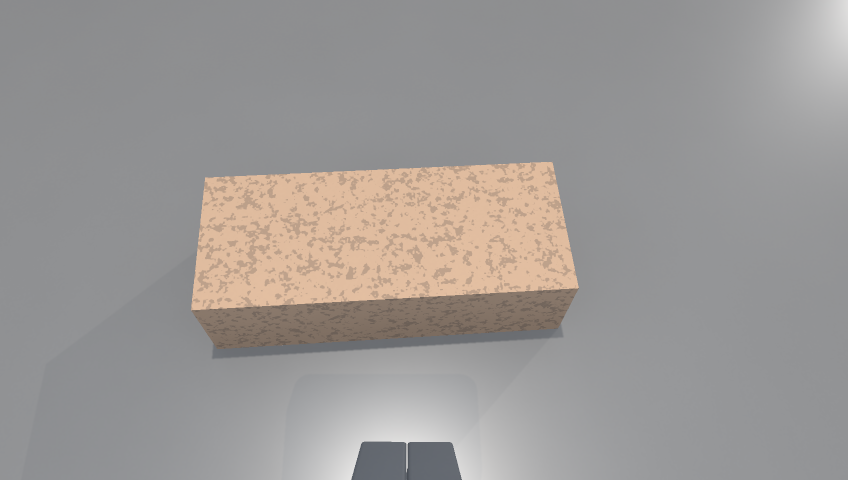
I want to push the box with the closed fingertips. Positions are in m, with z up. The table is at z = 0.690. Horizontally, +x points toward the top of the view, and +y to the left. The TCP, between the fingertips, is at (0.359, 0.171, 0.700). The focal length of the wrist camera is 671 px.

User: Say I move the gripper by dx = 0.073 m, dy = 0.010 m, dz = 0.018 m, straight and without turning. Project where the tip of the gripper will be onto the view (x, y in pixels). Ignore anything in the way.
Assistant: (371, 167)

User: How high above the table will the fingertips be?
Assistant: 0.028 m

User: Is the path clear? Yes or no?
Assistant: No

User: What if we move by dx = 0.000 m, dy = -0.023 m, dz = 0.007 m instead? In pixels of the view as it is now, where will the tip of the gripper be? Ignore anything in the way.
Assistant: (511, 473)

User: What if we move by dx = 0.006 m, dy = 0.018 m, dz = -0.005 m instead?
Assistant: (331, 454)
